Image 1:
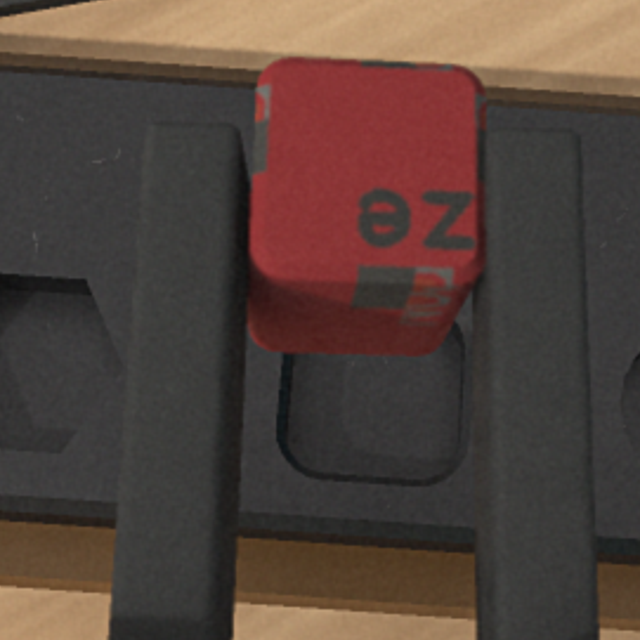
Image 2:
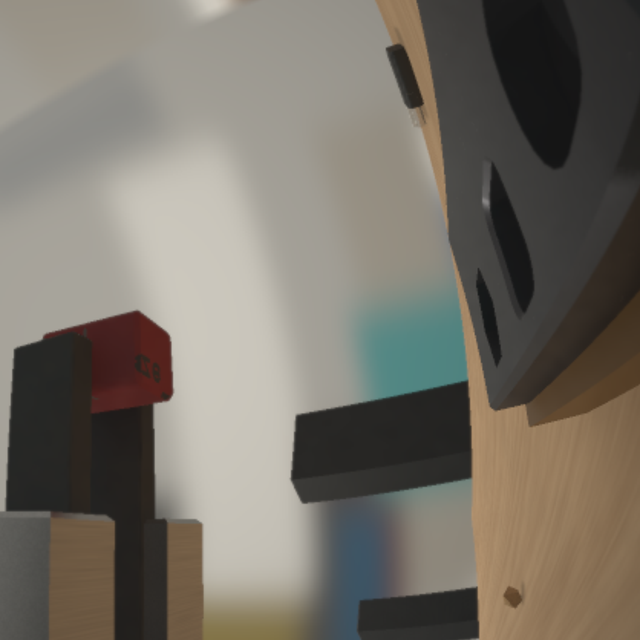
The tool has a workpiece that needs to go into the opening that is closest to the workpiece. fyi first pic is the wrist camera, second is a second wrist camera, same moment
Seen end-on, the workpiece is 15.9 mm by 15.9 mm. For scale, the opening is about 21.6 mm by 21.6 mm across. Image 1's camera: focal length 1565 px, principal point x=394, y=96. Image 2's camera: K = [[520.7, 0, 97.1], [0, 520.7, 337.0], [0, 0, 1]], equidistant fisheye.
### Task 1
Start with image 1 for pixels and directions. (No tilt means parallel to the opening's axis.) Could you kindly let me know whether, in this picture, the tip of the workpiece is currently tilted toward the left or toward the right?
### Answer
The tip is tilted toward the left.
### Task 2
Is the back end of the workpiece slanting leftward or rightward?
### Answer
It slants rightward.
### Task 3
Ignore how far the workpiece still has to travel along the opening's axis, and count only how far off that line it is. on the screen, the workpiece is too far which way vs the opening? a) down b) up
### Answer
a
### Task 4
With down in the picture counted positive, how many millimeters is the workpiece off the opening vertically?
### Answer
4 mm
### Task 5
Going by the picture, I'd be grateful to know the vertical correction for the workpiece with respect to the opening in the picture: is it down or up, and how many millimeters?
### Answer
Up, 4 mm
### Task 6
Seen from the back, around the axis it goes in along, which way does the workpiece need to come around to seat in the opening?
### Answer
Clockwise
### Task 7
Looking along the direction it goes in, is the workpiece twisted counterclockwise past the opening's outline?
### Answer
Yes.
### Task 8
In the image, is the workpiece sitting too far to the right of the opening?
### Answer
No
